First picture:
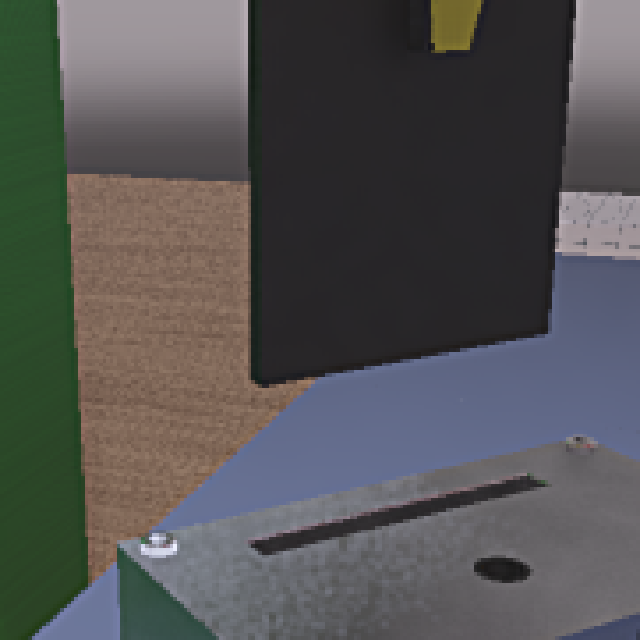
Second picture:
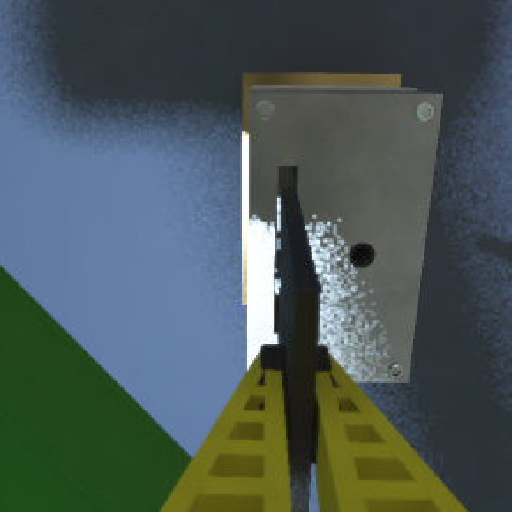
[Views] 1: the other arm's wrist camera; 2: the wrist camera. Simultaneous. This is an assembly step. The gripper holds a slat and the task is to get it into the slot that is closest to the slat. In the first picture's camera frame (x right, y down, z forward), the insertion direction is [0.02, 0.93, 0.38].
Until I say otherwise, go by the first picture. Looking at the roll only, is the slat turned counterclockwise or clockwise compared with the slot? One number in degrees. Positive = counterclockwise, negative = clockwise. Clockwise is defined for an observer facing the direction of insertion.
0
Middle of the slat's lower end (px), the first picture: [406, 356]
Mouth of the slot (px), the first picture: [404, 511]
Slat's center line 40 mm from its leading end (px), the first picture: [416, 117]
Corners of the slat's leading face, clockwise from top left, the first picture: [249, 381], [533, 329], [548, 334], [261, 388]
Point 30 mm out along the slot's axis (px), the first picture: [412, 351]
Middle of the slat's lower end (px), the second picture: [285, 284]
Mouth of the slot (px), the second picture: [285, 254]
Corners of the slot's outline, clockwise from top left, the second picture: [278, 165], [297, 165], [291, 333], [274, 333]
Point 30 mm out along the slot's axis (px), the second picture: [288, 284]
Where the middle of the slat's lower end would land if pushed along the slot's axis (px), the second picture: [283, 255]
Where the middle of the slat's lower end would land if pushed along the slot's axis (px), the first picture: [399, 510]
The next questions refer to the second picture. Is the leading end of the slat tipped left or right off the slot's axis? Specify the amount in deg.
0 degrees
